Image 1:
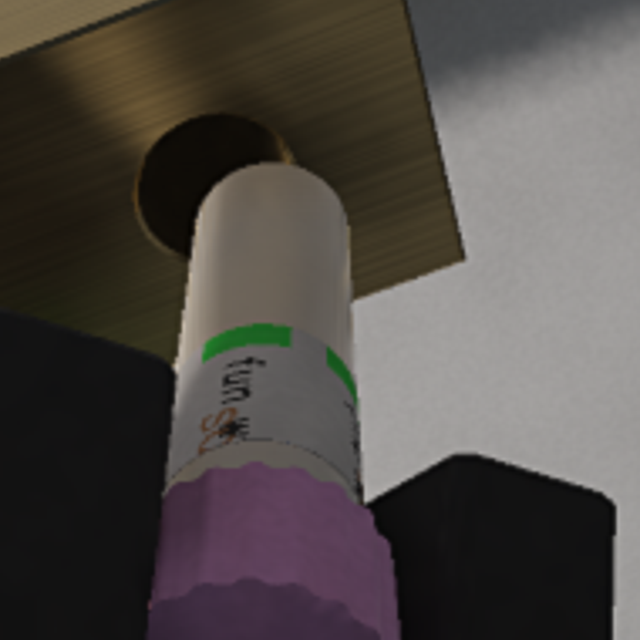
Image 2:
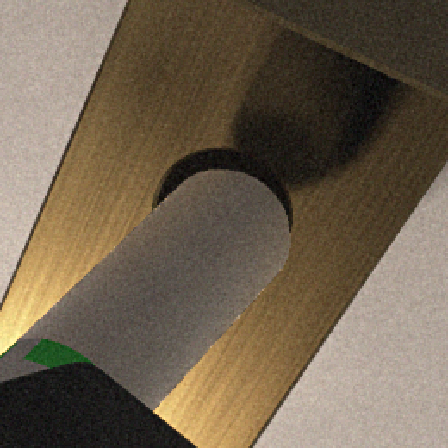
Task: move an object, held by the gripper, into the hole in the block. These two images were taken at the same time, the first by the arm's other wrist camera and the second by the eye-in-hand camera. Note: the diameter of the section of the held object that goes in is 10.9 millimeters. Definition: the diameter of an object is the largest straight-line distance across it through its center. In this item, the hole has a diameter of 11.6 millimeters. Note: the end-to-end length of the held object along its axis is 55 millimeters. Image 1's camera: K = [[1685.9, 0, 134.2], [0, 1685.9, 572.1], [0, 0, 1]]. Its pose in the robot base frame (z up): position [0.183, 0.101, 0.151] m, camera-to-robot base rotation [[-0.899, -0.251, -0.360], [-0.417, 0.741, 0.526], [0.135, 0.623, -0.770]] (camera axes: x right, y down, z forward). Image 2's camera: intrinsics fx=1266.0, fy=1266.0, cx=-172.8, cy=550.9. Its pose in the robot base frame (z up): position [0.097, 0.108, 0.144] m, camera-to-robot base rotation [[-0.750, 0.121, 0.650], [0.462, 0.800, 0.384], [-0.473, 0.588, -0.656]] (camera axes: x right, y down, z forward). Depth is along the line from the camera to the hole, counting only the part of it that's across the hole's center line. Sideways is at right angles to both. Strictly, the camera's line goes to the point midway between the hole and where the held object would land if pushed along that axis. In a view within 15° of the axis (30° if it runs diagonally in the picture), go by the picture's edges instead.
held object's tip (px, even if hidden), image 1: (271, 231)
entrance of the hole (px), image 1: (215, 190)
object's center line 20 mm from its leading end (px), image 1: (266, 357)
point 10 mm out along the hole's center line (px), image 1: (240, 255)
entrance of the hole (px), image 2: (220, 215)
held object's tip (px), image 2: (232, 225)
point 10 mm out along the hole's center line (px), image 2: (187, 265)
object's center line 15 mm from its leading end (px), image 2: (141, 319)
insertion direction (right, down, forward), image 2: [0.47, -0.59, 0.66]
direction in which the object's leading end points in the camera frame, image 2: [0.63, -0.61, 0.48]
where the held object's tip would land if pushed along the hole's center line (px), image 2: (250, 197)
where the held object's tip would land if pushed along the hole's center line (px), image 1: (256, 195)
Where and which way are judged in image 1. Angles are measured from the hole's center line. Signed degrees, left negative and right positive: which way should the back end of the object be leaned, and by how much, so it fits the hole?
+10°
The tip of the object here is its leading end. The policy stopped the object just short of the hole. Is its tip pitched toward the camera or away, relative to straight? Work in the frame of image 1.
Its tip is pitched away from the camera.
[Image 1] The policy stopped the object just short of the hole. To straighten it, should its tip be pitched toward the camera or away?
Its tip should be pitched toward the camera.
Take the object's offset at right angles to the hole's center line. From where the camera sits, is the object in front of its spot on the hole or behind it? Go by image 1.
behind
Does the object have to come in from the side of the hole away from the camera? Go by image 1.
Yes
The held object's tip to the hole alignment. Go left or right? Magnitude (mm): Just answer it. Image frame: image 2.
2.1 mm left
